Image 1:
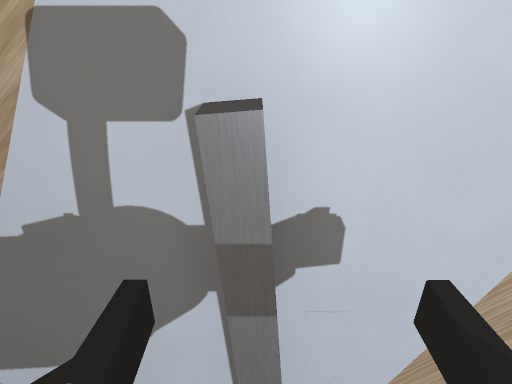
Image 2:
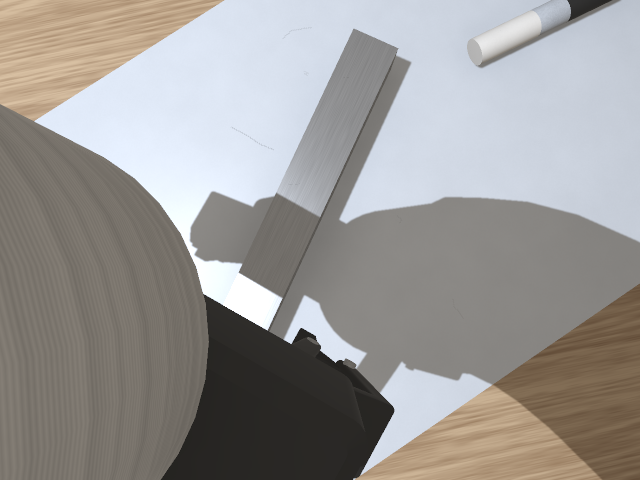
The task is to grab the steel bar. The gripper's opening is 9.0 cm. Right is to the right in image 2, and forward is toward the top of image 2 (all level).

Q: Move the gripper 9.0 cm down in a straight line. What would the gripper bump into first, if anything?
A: The table
